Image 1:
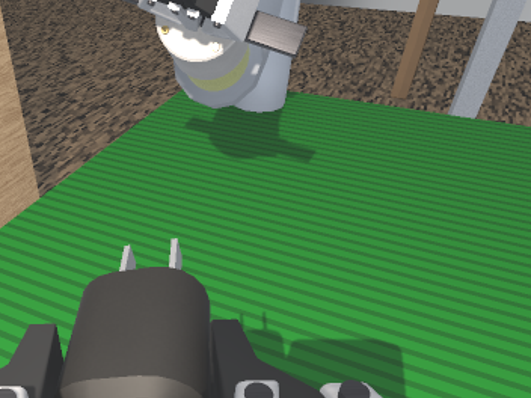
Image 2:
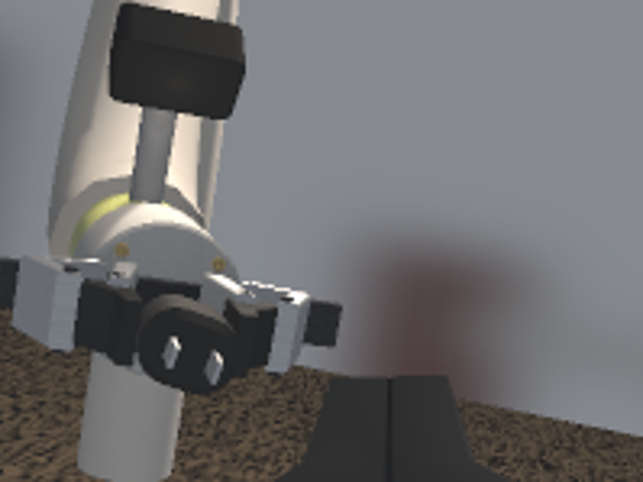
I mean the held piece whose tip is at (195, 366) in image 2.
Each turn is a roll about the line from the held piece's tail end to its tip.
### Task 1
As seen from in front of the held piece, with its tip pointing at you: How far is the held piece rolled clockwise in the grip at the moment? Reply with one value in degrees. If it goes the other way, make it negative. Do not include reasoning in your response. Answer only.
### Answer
+13
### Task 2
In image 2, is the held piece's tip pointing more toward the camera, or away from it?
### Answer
toward
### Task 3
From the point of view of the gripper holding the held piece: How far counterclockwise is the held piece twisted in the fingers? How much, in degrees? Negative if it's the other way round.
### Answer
+13
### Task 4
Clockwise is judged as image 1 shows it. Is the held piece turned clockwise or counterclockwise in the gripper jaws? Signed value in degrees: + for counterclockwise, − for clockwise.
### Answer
+13
